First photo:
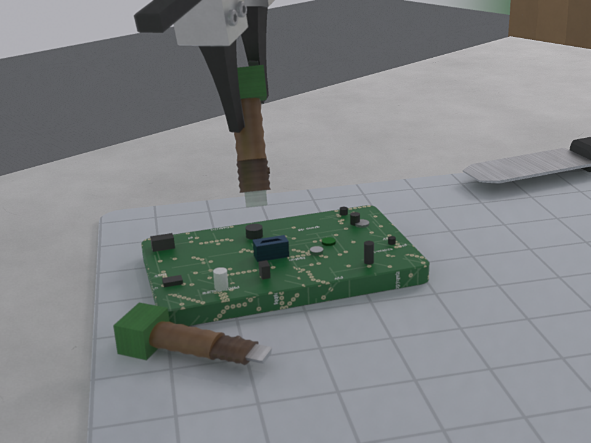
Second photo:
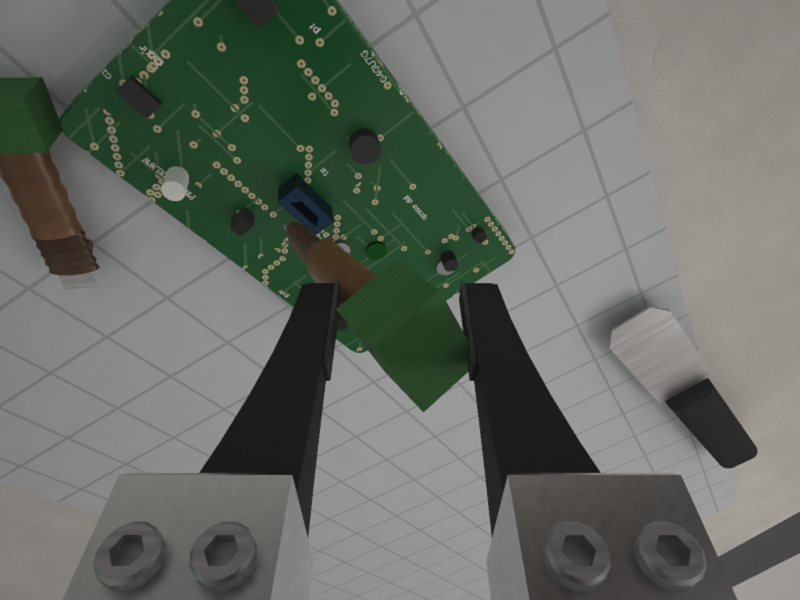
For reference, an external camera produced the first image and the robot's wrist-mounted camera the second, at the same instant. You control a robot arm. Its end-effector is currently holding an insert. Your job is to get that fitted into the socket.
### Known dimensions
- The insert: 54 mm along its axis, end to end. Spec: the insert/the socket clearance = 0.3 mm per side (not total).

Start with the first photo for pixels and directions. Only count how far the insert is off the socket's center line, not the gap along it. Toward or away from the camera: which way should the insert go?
Away from the camera
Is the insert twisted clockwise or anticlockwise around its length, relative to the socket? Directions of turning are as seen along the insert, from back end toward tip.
Clockwise
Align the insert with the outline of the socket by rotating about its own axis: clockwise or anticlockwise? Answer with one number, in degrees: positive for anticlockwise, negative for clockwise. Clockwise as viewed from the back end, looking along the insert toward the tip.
11
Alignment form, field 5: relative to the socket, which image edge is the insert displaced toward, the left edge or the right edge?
Left edge
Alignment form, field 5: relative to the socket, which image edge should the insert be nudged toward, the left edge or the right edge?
Right edge
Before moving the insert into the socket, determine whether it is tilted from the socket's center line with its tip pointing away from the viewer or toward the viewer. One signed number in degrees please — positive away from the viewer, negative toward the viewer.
-24
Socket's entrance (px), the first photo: (270, 240)
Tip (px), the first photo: (256, 206)
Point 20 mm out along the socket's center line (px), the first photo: (268, 194)
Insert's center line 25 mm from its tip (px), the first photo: (250, 142)
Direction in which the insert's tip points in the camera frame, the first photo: [0.10, 0.99, 0.01]
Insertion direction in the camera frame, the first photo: [0.03, 0.91, 0.42]
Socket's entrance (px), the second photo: (306, 212)
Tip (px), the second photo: (295, 235)
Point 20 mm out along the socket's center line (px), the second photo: (310, 261)
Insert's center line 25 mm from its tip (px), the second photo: (344, 279)
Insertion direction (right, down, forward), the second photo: [-0.17, -0.66, 0.73]
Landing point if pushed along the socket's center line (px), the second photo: (293, 199)
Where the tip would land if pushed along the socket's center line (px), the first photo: (258, 242)
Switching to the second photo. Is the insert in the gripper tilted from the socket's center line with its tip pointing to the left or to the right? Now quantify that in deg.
20 degrees left
